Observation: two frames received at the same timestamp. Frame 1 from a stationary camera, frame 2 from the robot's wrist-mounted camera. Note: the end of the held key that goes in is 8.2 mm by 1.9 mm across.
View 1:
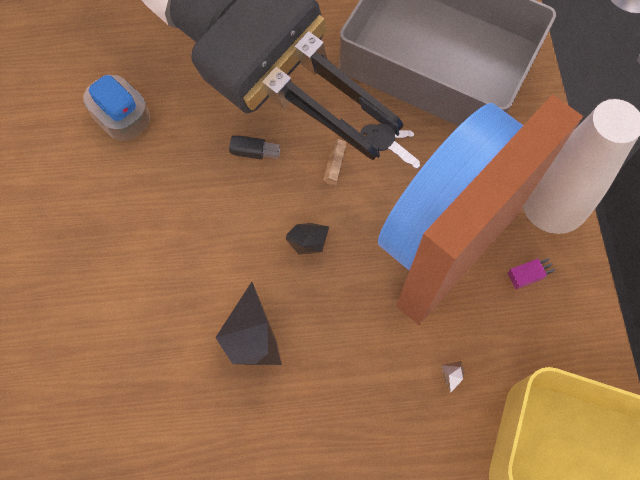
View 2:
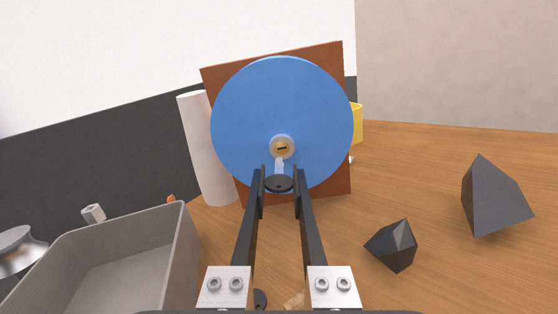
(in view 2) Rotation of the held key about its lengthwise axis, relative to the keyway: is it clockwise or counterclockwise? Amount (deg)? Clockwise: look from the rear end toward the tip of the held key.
Unclear from this view: somewhere between 16° clockwise and 13° counterclockwise. A closer look or another angle would help.
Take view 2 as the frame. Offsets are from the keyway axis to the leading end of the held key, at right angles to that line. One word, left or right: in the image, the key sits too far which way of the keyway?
left
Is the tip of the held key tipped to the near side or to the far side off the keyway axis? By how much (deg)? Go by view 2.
2° to the near side
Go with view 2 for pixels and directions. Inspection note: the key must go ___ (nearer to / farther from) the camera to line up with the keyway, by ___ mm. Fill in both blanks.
Nearer to, 4.6 mm
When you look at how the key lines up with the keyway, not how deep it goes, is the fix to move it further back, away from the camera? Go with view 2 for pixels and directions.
No
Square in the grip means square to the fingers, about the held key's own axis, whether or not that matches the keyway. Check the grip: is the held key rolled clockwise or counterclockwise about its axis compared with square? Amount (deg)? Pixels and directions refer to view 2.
Hard to tell from this view: somewhere between 17° clockwise and 13° counterclockwise. I'd look again from closer, or from another side.
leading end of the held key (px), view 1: [418, 167]
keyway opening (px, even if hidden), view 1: [428, 176]
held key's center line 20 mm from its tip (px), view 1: [399, 151]
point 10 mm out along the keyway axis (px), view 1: [418, 168]
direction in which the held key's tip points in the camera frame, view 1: [0.72, 0.64, -0.27]
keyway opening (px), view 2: [281, 148]
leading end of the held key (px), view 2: [280, 158]
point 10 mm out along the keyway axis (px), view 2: [281, 152]
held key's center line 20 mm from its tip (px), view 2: [279, 169]
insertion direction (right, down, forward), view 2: [0.01, -0.44, 0.90]
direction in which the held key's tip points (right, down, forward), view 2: [0.03, -0.48, 0.88]
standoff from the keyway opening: 11.3 mm
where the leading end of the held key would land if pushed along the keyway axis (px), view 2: [280, 152]
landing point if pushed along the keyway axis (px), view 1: [430, 176]
